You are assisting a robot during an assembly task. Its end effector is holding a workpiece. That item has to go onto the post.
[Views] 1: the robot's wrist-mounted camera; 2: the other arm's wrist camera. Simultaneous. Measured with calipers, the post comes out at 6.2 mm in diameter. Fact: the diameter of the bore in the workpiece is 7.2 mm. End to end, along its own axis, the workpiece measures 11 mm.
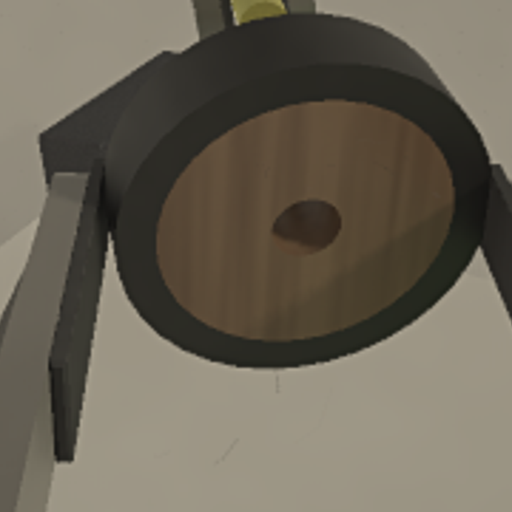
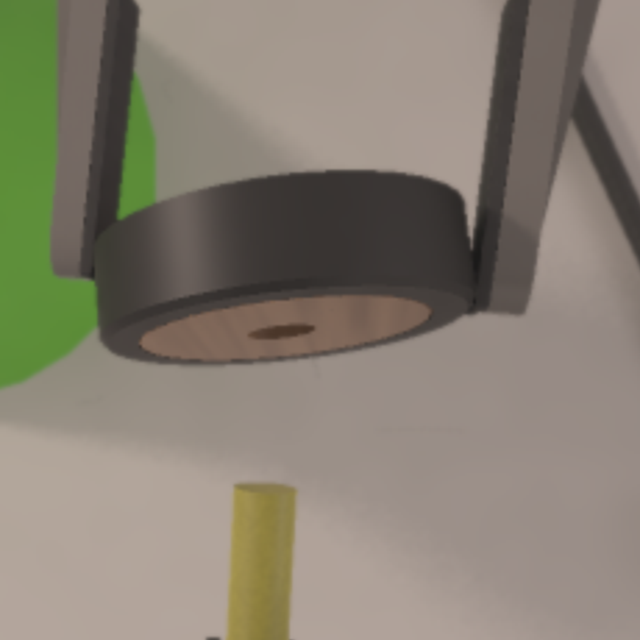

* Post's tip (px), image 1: (264, 26)
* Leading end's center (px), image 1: (278, 164)
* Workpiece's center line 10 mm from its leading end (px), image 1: (305, 224)
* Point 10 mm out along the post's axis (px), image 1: (274, 53)
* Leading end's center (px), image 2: (281, 332)
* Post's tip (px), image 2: (265, 487)
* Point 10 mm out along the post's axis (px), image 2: (270, 386)
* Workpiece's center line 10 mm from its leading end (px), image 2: (272, 241)
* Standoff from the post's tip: 15 mm
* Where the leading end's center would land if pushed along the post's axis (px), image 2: (274, 470)
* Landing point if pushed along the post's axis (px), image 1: (263, 111)
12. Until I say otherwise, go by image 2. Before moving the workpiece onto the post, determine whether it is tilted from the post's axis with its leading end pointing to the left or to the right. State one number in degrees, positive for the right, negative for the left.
8
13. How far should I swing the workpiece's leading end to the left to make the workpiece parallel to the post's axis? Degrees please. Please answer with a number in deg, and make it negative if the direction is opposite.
8
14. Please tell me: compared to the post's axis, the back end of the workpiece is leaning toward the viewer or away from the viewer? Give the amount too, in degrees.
Away, 13°
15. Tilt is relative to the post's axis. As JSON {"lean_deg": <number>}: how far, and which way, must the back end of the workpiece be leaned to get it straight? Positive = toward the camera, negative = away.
{"lean_deg": 13}
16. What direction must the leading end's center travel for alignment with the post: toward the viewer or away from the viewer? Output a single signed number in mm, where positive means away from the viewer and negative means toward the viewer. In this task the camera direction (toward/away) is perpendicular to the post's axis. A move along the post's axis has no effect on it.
-11
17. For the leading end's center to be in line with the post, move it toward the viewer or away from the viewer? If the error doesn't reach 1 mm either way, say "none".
Toward
